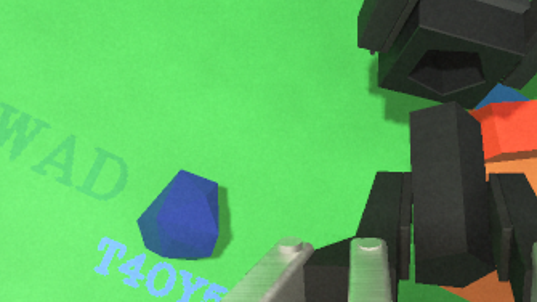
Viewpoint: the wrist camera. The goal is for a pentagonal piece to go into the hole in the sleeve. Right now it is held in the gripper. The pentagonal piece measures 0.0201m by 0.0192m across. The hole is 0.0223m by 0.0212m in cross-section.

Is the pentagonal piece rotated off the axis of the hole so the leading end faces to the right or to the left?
Left

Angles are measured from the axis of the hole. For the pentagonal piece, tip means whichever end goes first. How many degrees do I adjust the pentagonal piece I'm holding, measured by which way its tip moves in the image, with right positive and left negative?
3.1°

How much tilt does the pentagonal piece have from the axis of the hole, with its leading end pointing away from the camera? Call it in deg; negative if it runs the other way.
5.3

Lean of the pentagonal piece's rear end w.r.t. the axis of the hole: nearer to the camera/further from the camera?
Nearer

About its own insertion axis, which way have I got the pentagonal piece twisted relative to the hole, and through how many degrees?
Counterclockwise, through 24.1 degrees.

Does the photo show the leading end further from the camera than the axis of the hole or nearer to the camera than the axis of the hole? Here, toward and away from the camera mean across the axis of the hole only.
Nearer

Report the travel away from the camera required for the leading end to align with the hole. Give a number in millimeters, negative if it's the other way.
4.7
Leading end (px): [441, 125]
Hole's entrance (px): [448, 72]
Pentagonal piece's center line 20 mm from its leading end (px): [445, 188]
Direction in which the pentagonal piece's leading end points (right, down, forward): [0.00, -0.86, 0.50]

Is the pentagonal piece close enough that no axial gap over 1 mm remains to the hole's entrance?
No
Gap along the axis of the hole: 20.4 mm
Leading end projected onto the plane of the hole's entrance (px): [441, 62]
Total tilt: 6.2°
